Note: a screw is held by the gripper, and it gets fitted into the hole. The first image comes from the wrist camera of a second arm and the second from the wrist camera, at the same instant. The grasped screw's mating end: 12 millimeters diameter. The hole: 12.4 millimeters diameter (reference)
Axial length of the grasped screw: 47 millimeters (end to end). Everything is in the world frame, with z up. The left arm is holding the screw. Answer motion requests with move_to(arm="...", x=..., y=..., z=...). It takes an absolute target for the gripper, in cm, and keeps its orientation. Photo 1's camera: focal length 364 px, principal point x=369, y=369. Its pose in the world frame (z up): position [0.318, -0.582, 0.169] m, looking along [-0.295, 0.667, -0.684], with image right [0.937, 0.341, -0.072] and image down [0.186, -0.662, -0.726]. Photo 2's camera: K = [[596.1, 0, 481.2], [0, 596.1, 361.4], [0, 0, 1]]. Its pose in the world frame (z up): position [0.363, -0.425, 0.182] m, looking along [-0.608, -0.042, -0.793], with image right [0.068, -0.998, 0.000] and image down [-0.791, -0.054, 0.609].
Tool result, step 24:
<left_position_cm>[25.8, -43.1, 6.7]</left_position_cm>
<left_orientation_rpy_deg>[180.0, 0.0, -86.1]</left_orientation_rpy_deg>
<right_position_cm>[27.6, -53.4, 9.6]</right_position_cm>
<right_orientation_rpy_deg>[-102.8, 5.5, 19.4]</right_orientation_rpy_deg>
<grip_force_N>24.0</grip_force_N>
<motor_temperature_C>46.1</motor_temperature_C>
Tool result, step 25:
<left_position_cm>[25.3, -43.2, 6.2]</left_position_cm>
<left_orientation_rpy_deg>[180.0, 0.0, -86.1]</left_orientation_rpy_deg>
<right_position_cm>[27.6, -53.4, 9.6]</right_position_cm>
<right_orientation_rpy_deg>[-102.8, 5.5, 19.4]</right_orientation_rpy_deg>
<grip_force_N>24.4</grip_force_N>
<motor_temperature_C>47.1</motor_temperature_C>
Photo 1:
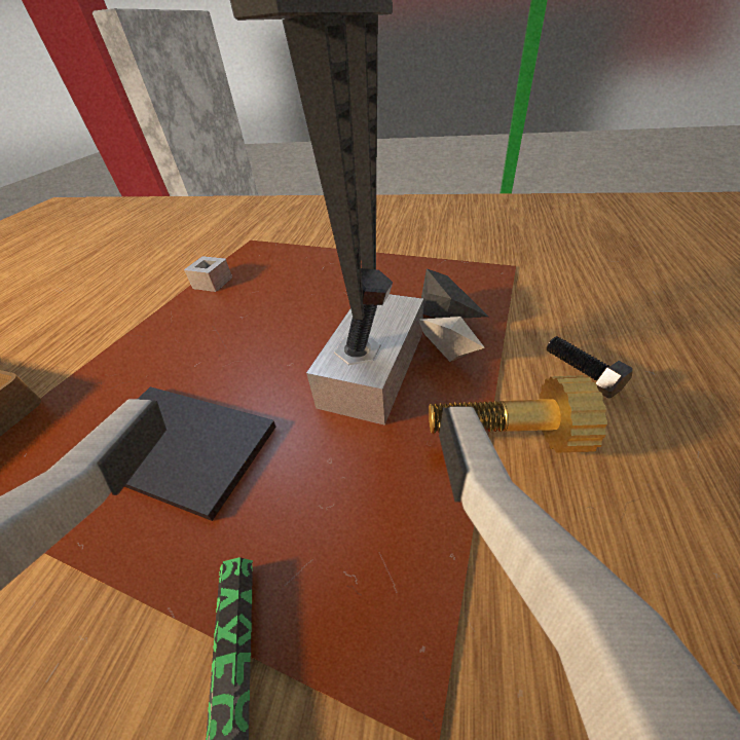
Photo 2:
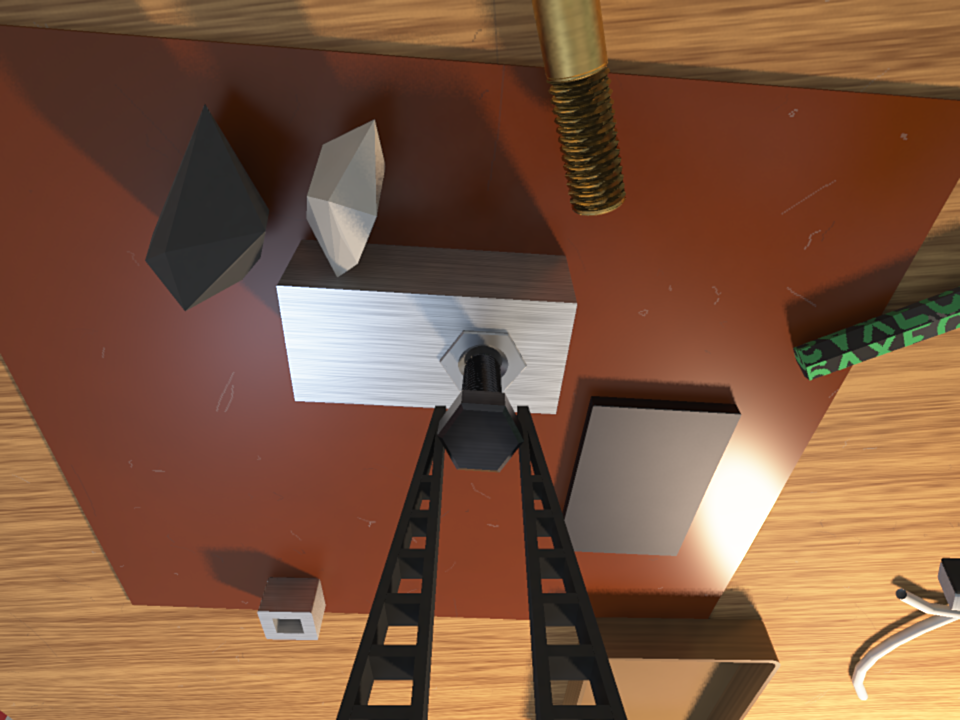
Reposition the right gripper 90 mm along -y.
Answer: move_to(arm="right", x=27.6, y=-62.4, z=9.6)
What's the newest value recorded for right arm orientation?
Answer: [-102.8, 5.5, 19.4]
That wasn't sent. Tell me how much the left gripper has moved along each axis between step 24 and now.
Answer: [-0.5, -0.1, -0.5]
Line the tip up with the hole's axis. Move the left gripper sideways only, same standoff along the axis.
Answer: move_to(arm="left", x=25.4, y=-43.2, z=6.2)
